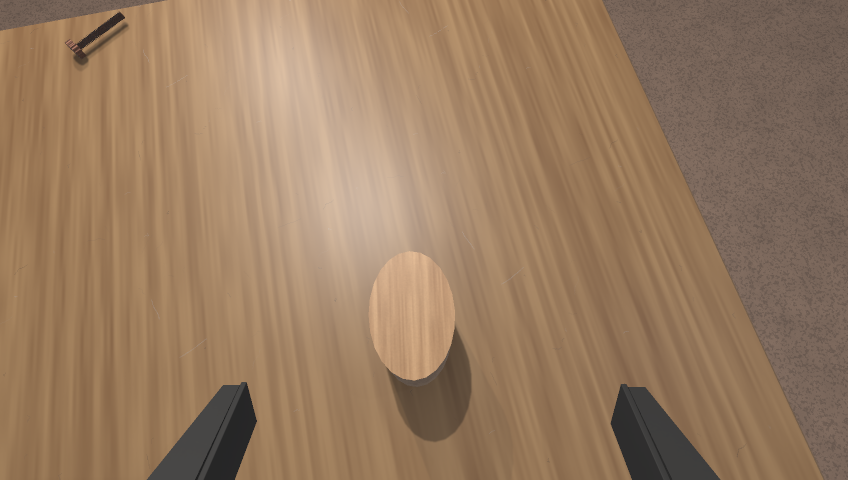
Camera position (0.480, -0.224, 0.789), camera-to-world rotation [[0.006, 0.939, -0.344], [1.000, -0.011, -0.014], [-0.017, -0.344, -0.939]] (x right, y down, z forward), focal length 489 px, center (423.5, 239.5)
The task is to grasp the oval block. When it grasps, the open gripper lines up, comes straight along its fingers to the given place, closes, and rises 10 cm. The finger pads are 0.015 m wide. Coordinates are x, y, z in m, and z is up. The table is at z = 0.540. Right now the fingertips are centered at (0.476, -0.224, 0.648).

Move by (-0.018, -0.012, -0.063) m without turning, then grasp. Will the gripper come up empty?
Yes.

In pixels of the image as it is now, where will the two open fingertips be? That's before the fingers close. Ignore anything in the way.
(282, 360) and (525, 361)

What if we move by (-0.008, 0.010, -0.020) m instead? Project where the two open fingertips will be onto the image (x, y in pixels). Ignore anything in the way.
(308, 378) and (620, 379)

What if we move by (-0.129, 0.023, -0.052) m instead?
(372, 113) and (586, 112)

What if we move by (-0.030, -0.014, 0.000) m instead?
(217, 296) and (553, 297)

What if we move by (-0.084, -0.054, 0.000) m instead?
(122, 140) and (417, 139)

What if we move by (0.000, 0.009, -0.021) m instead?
(304, 403) and (622, 405)

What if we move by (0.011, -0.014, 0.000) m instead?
(195, 445) and (567, 448)

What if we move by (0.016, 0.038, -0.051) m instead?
(400, 453) and (676, 455)
